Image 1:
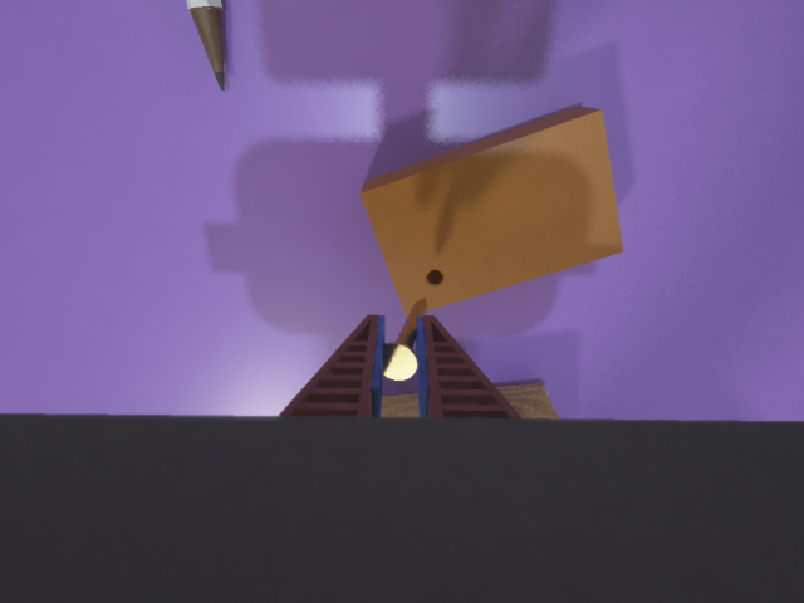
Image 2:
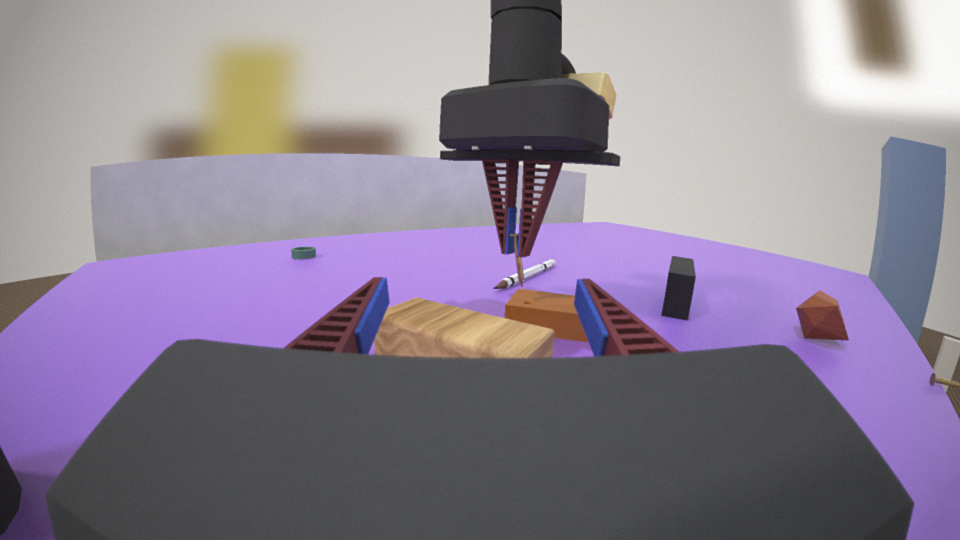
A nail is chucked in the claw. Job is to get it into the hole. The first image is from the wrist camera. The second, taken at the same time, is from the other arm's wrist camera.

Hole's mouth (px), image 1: (435, 278)
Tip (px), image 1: (424, 298)
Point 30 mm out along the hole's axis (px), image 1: (443, 328)
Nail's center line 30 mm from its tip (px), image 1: (399, 356)
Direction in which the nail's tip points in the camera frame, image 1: [0.23, -0.41, 0.88]
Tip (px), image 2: (522, 287)
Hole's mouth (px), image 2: (527, 302)
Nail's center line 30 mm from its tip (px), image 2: (516, 238)
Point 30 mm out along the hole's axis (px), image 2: (531, 254)
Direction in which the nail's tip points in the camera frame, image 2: [0.13, 0.99, 0.10]
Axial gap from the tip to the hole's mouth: 9.5 mm
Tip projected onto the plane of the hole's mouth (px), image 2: (520, 302)
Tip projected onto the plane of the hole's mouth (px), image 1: (423, 284)
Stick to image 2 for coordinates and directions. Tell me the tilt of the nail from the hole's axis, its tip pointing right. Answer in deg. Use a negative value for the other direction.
11
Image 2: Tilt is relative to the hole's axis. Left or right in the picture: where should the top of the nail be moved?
Right
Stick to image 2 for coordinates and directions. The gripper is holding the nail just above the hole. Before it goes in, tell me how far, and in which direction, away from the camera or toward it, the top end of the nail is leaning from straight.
6 degrees, away from the camera
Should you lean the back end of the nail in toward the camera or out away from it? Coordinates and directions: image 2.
toward
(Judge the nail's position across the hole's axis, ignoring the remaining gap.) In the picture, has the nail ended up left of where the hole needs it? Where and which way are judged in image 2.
Yes
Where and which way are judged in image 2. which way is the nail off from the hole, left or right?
left
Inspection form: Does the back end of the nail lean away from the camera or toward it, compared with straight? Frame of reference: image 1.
The back end leans 2° toward the camera.
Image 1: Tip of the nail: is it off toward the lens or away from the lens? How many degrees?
Away from the lens, 2°
